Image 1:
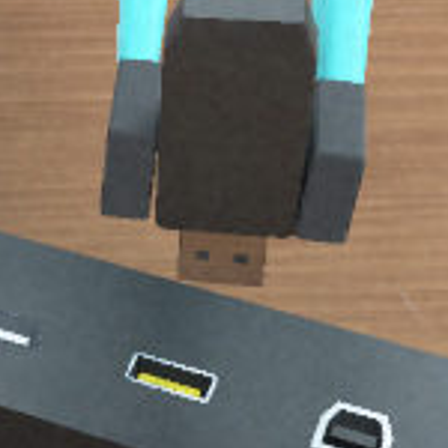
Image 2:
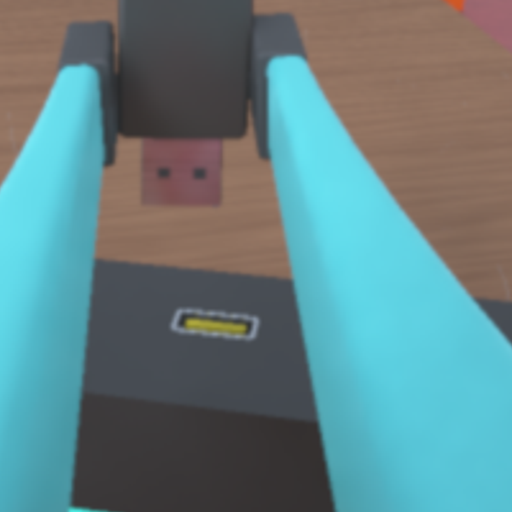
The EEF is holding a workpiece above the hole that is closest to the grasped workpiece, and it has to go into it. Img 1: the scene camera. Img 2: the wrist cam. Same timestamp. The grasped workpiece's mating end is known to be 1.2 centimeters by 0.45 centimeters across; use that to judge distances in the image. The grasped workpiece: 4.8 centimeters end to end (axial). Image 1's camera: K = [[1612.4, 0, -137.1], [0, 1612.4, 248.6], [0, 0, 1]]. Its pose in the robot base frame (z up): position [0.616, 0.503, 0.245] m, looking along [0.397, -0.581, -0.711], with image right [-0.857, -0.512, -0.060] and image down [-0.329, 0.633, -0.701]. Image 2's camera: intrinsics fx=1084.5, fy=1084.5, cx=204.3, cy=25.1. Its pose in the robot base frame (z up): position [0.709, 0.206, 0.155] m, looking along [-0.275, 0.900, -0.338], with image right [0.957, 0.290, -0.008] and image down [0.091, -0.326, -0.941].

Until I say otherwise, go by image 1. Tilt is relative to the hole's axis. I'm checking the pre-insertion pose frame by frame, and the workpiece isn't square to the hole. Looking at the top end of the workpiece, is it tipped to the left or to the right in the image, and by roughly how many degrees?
To the left, about 2°
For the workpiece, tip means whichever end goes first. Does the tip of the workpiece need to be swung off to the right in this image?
No.
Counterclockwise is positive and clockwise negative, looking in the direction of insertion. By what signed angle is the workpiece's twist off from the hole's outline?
+13°
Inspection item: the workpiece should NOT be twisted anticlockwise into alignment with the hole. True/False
True
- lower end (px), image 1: (220, 273)
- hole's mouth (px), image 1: (171, 377)
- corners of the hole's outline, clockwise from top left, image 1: (137, 354), (214, 378), (205, 400), (127, 376)
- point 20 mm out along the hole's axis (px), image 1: (181, 288)
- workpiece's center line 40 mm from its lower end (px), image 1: (239, 55)
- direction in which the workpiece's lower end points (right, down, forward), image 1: [0.10, 0.70, 0.71]
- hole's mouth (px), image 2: (215, 324)
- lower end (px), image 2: (180, 200)
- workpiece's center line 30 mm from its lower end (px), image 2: (184, 12)
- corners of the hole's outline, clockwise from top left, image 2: (180, 311), (255, 319), (250, 337), (174, 328)
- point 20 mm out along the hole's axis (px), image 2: (214, 213)
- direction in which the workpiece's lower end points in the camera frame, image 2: [-0.03, 0.94, 0.33]
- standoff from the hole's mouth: 0.0230 m
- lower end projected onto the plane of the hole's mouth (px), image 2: (182, 328)
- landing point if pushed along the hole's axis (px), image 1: (205, 376)
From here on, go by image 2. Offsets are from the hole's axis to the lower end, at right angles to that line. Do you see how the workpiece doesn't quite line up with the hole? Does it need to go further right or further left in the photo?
It needs to go further right.
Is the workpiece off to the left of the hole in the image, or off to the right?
It's off to the left.
